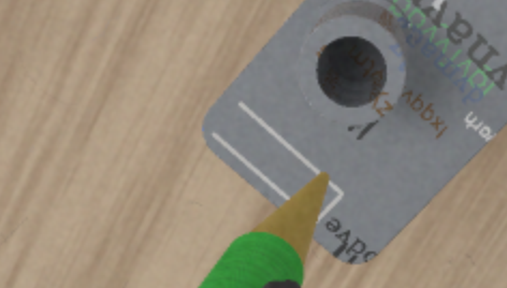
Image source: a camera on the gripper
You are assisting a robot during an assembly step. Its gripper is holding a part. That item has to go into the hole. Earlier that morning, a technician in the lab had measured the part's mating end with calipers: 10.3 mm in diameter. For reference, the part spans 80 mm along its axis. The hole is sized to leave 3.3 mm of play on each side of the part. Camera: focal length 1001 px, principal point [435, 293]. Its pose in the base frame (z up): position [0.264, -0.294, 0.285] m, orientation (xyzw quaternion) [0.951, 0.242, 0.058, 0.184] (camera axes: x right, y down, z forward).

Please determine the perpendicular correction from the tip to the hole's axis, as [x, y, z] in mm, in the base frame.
[-1.8, 4.7, 0.0]
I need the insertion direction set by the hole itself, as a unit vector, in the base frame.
[0.00, 0.00, -1.00]
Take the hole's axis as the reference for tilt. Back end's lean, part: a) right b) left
b
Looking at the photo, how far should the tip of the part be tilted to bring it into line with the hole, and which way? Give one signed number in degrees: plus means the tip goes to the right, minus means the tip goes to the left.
-10°
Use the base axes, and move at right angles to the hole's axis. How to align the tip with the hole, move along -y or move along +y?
+y
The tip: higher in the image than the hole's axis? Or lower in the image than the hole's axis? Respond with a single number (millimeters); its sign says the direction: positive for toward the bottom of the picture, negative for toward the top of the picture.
5.0
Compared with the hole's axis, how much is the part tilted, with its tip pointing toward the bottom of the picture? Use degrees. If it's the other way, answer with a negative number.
-6
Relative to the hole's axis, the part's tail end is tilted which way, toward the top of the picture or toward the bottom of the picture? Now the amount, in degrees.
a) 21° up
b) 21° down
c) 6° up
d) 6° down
d
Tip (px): [324, 177]
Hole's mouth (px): [351, 72]
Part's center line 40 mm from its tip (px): [252, 287]
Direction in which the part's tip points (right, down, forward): [0.15, -0.48, 0.87]
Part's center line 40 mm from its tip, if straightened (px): [299, 258]
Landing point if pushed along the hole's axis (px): [349, 93]
